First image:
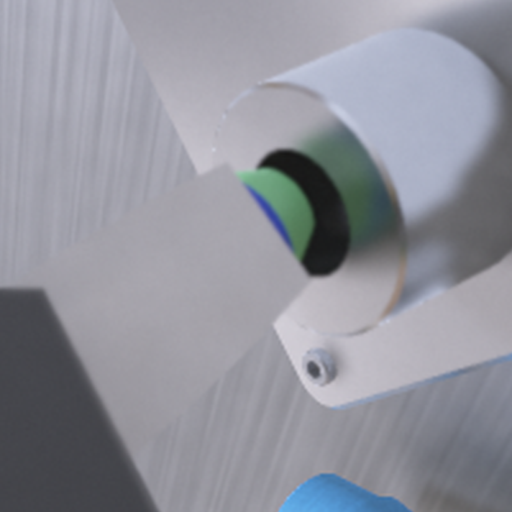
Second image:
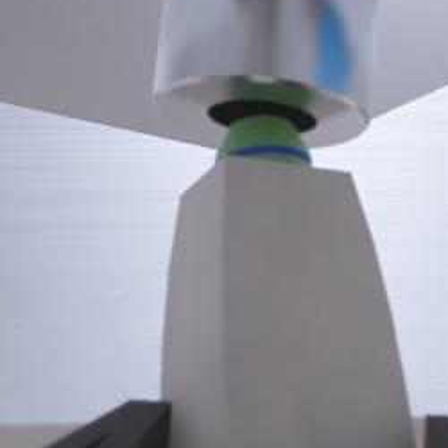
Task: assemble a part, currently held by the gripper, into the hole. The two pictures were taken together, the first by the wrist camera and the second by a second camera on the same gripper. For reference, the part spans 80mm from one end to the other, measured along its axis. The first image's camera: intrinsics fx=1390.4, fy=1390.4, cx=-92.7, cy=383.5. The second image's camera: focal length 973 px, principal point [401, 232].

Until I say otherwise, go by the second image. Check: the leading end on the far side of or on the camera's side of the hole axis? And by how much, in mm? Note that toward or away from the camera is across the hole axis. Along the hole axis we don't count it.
far side, 1.5 mm
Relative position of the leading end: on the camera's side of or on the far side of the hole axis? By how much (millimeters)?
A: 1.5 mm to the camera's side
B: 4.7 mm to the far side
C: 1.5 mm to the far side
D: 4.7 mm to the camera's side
C
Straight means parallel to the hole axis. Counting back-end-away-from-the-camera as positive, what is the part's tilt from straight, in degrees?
-7 degrees
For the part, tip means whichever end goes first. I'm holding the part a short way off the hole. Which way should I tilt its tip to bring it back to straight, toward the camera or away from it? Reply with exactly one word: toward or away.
toward
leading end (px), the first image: [281, 205]
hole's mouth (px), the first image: [299, 214]
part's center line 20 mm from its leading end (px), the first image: [112, 329]
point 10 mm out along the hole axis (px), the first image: [211, 255]
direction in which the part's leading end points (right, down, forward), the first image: [0.78, -0.56, 0.28]
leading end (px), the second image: [260, 129]
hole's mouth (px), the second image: [262, 118]
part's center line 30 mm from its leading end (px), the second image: [281, 399]
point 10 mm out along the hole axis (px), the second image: [255, 206]
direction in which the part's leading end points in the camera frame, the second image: [-0.12, -0.95, 0.30]
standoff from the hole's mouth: 0.8 mm
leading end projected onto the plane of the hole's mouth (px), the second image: [261, 122]
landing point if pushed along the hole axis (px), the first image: [288, 201]
